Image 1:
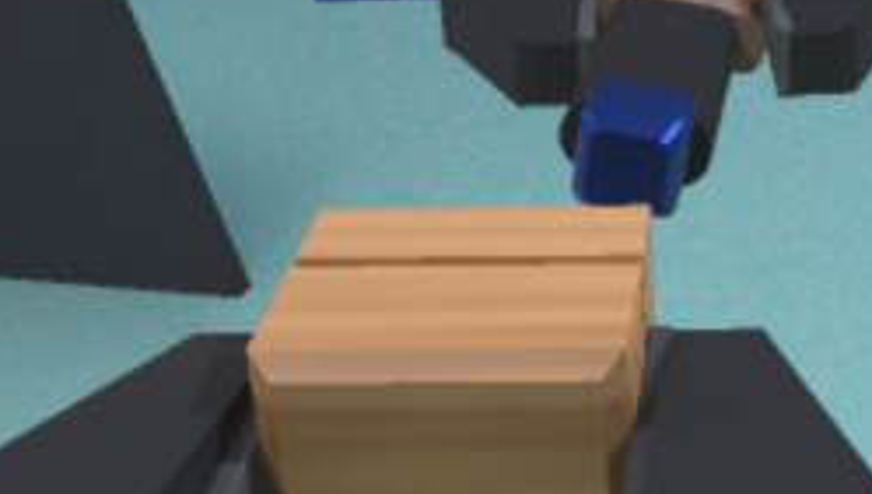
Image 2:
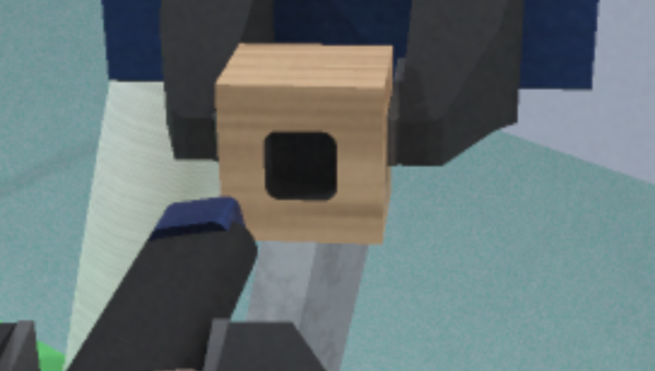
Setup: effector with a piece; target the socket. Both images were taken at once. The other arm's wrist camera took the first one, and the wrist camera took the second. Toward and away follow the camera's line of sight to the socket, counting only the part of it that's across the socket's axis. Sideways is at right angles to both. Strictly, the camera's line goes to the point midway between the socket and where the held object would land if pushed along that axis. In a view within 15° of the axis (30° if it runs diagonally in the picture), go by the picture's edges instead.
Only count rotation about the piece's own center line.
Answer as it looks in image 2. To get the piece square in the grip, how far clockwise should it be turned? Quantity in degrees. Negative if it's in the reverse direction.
11.0
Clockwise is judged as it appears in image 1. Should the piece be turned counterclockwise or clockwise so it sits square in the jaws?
Counterclockwise
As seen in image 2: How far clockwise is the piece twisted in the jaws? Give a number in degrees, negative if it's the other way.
-11.0
